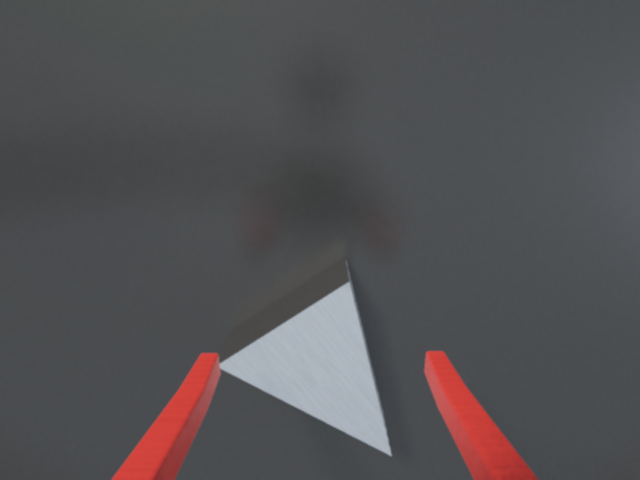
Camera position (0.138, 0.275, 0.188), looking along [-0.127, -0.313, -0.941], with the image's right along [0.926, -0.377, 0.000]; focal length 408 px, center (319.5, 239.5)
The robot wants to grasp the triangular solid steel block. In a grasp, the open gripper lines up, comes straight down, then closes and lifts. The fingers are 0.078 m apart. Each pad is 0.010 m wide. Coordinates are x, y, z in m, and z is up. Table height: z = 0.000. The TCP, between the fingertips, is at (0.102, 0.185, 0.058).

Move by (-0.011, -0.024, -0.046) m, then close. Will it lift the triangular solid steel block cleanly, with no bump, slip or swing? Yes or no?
No
